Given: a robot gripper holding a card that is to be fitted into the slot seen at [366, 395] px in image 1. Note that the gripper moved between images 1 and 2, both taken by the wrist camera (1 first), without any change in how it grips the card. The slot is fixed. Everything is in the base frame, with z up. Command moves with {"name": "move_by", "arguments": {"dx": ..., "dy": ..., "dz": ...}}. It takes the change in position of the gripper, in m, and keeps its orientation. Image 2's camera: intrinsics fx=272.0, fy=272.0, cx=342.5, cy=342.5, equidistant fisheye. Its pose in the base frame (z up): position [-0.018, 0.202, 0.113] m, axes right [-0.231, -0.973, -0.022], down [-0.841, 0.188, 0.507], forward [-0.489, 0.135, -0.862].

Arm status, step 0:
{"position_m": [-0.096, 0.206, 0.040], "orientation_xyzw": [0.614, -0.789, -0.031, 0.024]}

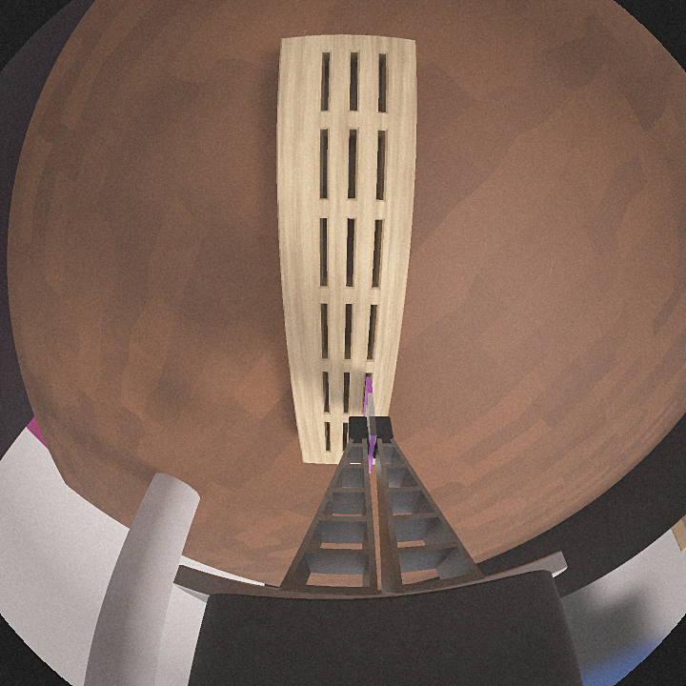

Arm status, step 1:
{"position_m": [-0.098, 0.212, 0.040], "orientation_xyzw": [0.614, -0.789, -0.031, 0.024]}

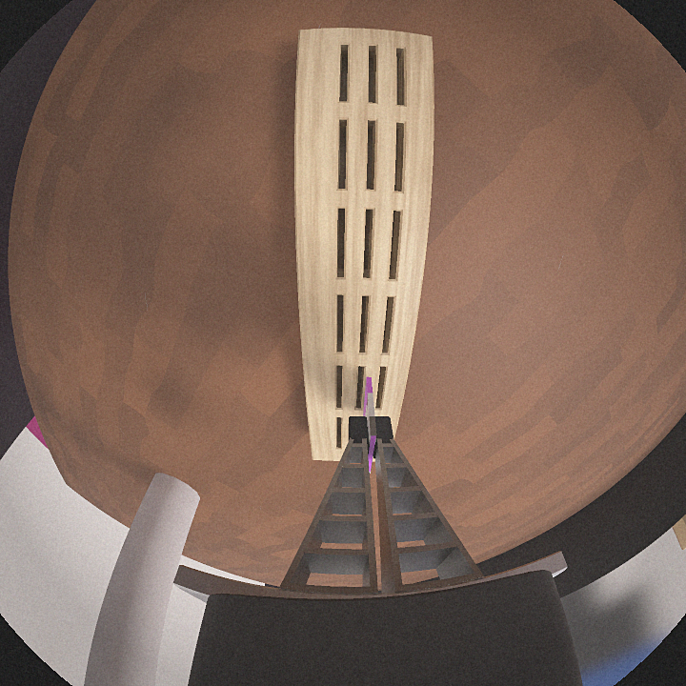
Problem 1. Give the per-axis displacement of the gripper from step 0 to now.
[-0.002, 0.006, 0.000]
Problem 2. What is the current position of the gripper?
[-0.098, 0.212, 0.040]
